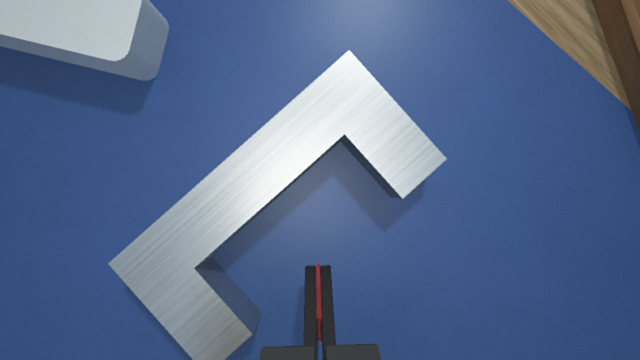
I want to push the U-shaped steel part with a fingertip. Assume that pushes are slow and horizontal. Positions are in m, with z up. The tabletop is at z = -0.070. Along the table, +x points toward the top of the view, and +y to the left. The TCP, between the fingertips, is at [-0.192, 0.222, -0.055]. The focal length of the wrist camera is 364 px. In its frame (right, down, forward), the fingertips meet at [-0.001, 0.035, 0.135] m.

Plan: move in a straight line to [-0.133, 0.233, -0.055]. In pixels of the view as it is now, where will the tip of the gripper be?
[288, 116]

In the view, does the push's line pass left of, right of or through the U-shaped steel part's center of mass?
Right of it

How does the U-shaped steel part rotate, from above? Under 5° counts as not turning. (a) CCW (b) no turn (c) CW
a

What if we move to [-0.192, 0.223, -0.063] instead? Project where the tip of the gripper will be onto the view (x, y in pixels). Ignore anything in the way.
[315, 269]
